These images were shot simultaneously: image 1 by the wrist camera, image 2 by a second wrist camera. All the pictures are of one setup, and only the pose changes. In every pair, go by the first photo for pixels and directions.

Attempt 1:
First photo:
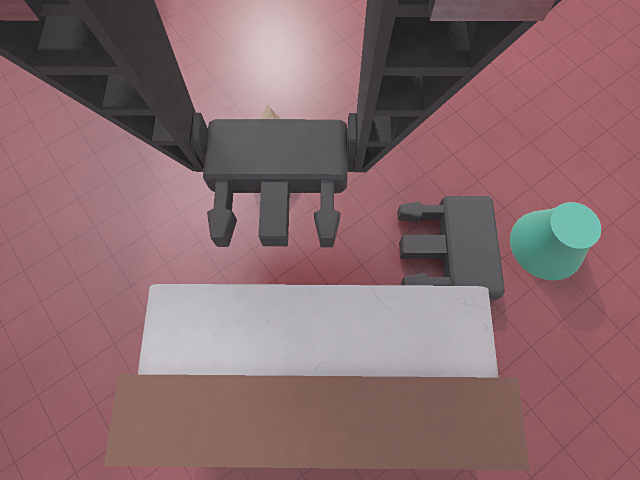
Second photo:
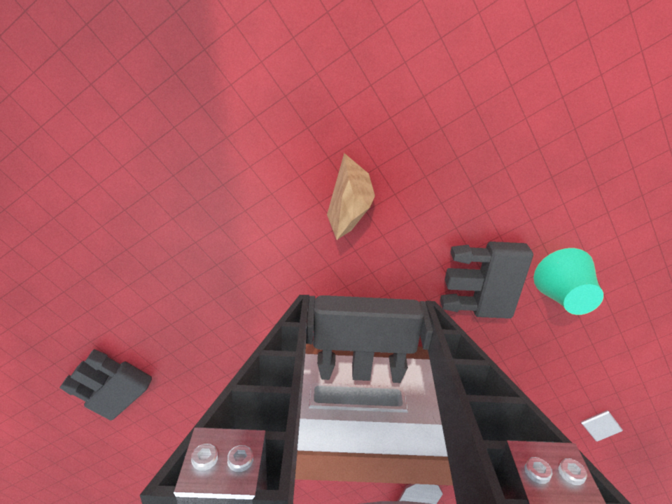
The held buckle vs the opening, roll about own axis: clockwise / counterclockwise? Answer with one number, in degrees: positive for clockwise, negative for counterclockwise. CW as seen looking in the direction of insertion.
0
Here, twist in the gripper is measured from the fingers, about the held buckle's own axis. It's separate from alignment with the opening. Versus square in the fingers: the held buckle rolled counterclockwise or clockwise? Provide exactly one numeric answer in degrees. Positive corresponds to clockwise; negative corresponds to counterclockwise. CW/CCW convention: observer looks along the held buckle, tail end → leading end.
0
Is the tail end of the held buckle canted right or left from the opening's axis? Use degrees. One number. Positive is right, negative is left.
0
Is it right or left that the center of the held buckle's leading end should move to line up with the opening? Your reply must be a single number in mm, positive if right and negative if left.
0.0
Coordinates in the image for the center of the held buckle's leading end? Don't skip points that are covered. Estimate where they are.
(273, 242)
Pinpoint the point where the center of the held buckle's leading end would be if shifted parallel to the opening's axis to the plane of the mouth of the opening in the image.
(271, 290)
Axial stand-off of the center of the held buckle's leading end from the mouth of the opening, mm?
13.1 mm

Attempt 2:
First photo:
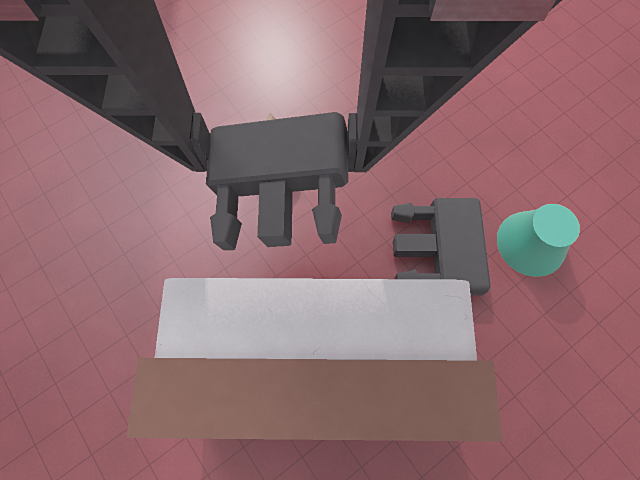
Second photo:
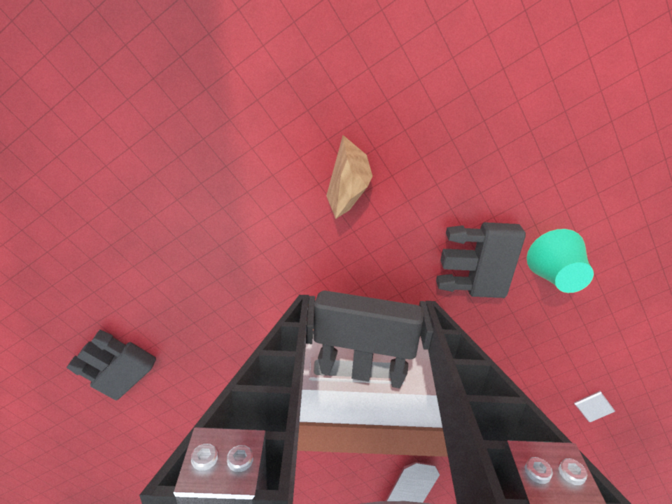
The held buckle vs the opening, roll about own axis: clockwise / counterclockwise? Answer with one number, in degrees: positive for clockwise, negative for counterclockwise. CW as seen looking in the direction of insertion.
+11
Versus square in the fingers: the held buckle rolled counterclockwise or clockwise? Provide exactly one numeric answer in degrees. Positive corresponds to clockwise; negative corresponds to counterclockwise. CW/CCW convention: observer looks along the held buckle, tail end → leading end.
+11
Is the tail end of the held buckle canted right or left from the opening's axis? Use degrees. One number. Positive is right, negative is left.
-1
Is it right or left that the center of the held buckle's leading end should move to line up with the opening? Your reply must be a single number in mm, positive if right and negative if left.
+0.2
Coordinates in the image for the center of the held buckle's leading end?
(274, 242)
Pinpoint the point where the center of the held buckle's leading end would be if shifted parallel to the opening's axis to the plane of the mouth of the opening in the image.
(273, 274)
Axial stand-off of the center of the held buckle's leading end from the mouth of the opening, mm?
8.8 mm

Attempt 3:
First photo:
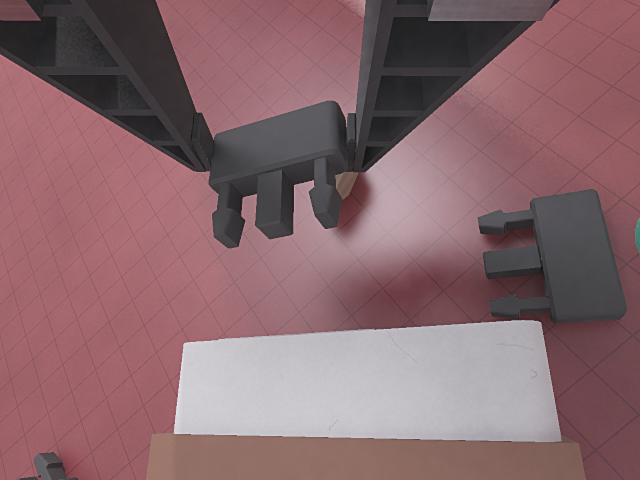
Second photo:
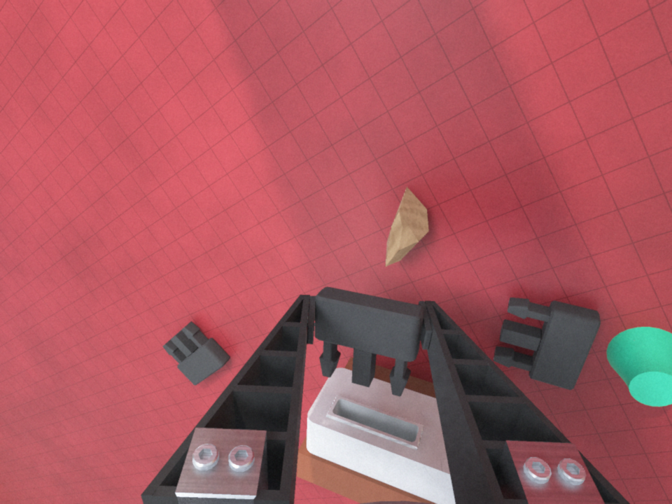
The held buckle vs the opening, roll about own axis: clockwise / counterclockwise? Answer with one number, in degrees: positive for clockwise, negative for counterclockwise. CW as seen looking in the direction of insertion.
-1
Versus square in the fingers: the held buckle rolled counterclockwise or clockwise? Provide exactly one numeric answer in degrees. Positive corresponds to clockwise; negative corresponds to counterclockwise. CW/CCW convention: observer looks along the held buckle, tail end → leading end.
+21
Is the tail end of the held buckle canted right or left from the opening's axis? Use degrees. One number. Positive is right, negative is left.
0
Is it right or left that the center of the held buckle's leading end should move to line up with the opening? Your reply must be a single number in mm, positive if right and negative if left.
+7.8
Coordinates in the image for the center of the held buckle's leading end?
(274, 231)
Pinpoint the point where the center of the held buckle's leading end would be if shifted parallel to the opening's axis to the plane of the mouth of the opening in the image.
(269, 335)
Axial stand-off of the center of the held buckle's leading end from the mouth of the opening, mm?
26.9 mm

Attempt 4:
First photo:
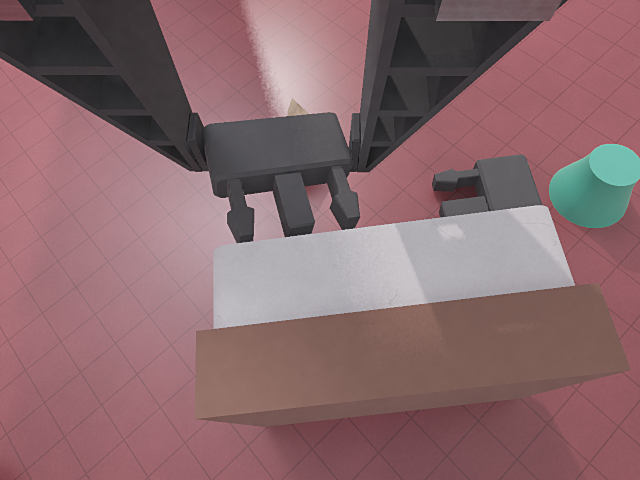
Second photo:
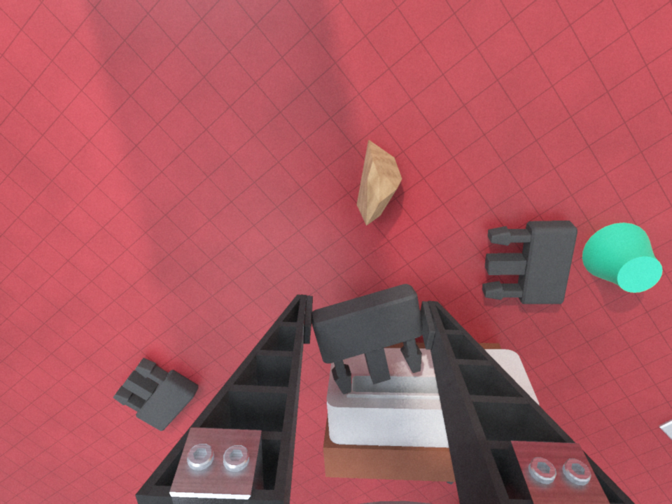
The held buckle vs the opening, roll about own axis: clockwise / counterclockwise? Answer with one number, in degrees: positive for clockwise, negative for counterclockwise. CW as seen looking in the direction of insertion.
-15
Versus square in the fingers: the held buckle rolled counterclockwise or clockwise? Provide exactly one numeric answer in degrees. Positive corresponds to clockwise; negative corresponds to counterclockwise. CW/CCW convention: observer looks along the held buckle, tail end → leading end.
-10
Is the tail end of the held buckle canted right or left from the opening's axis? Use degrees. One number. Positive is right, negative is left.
-10
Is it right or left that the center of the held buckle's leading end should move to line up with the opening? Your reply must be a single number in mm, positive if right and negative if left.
+7.3
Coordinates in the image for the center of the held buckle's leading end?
(300, 232)
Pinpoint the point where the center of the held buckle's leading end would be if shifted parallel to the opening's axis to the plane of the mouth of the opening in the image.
(301, 248)
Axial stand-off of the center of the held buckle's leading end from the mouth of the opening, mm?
4.6 mm
